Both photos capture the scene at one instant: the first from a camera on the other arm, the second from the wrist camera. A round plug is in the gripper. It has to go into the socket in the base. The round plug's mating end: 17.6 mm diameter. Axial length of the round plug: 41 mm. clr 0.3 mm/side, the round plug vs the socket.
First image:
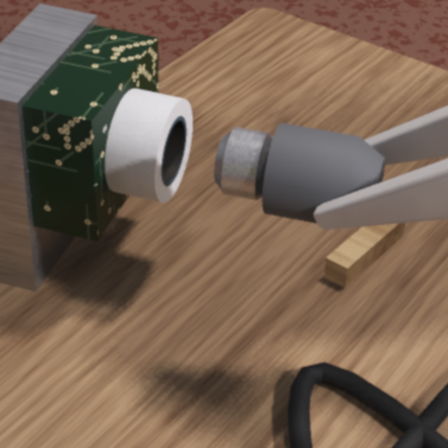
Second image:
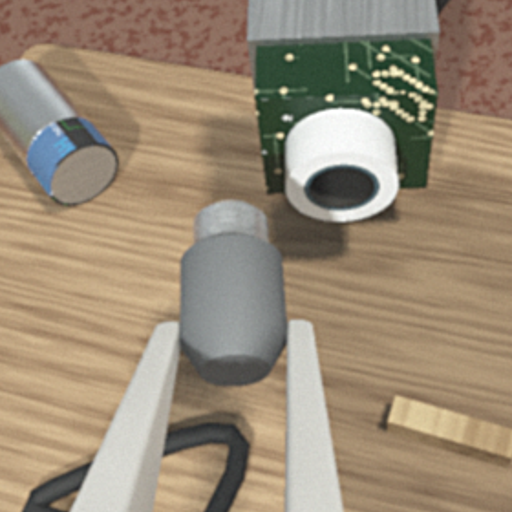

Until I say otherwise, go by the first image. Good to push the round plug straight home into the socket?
Not yet. Swing the round plug's tail end 2° toward the bottom of the picture and 3° toward the viewer, pivoting on its leading end. Shift the round plug 0.7 mm toward the bottom of the picture and 34.7 mm away from the viewer. Then push it straight in.
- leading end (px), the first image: (220, 159)
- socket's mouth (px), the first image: (174, 151)
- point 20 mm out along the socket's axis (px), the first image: (239, 165)
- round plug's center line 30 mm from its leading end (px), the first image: (335, 179)
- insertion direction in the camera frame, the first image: [-0.95, -0.23, 0.20]
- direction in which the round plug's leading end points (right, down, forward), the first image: [-0.97, -0.19, 0.16]
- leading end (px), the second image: (230, 215)
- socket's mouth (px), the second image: (341, 188)
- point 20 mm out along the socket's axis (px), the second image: (345, 248)
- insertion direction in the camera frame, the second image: [-0.01, -0.82, 0.57]
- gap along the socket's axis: 23.2 mm
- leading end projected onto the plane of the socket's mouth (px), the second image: (233, 141)
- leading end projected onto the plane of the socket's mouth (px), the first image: (136, 140)
